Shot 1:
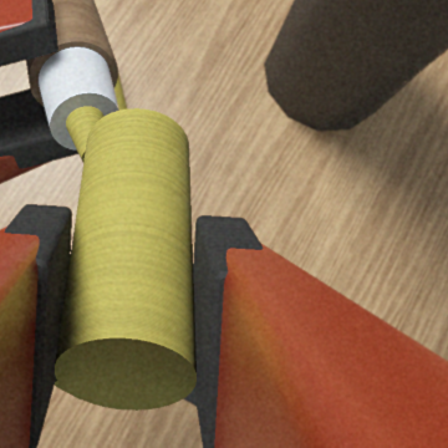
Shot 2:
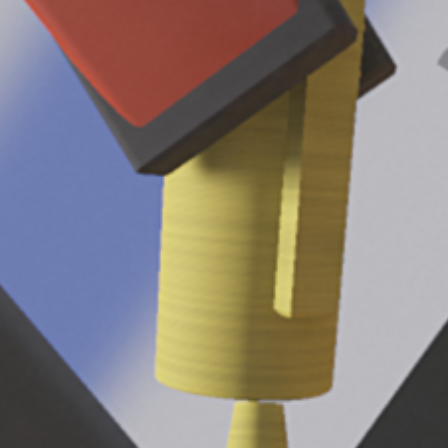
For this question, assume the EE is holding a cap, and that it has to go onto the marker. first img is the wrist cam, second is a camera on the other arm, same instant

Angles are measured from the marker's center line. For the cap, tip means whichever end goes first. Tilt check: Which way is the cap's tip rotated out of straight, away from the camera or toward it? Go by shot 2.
The tip is rotated 15° away from the camera.
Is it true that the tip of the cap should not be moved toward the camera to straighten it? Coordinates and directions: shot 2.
No
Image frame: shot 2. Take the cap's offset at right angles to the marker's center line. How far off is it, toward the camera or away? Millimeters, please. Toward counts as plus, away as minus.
-8 mm
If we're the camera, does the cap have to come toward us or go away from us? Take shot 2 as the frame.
toward us
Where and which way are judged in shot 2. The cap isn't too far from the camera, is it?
Yes, it is.
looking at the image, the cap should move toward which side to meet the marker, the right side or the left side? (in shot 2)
the right side
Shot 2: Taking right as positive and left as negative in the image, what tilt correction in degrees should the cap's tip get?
2°
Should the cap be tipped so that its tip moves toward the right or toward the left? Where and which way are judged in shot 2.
Its tip should move toward the right.
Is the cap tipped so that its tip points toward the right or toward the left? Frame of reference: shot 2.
Its tip points toward the left.
